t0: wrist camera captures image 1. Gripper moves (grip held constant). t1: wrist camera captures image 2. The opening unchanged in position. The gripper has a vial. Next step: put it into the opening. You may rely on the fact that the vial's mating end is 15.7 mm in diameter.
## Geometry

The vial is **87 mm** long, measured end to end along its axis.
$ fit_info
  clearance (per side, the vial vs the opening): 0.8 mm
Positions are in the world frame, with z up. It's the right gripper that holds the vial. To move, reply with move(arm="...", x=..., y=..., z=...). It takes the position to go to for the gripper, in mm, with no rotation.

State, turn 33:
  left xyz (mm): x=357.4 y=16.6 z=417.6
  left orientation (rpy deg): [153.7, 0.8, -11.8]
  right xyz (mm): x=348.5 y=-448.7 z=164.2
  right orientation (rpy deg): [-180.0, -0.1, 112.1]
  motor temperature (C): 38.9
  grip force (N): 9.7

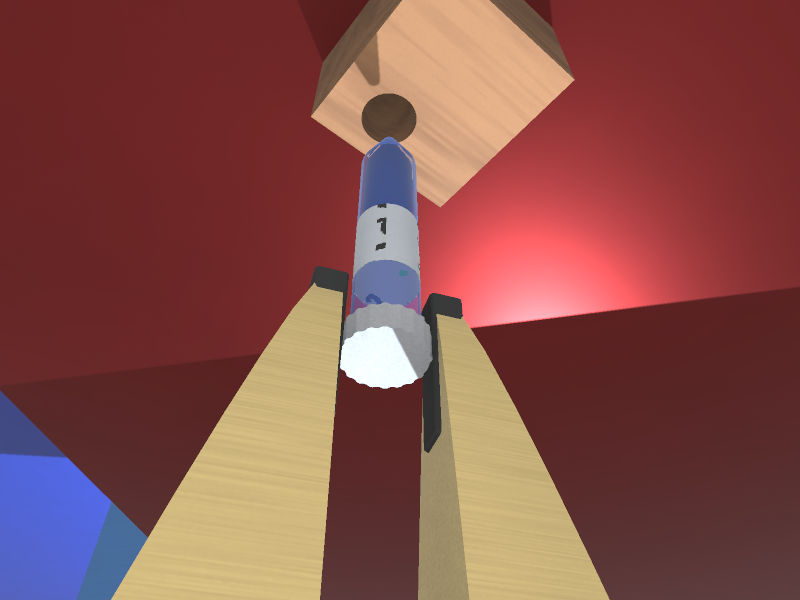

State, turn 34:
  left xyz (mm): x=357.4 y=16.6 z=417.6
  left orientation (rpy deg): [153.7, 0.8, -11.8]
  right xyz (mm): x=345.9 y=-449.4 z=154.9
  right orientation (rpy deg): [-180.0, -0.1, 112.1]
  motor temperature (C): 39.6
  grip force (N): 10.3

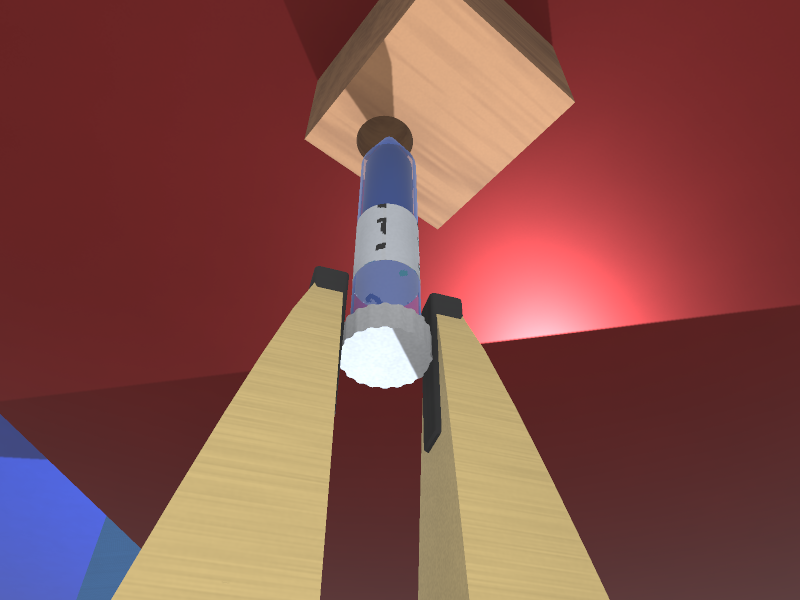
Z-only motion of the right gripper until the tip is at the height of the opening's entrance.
move(arm="right", x=345.9, y=-449.4, z=154.7)
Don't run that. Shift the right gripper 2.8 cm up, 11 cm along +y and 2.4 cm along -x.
move(arm="right", x=321.9, y=-339.4, z=182.9)
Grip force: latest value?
10.3 N
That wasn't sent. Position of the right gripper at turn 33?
x=348.5 y=-448.7 z=164.2
